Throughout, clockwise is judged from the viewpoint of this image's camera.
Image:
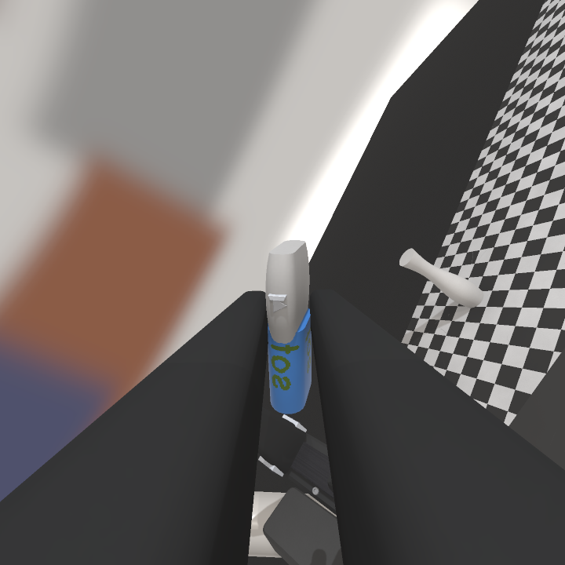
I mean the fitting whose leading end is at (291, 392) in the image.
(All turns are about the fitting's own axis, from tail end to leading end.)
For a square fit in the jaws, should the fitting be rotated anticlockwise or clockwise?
anticlockwise
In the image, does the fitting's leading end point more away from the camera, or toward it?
away
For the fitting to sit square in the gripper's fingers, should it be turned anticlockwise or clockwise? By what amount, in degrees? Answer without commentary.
anticlockwise, 14°
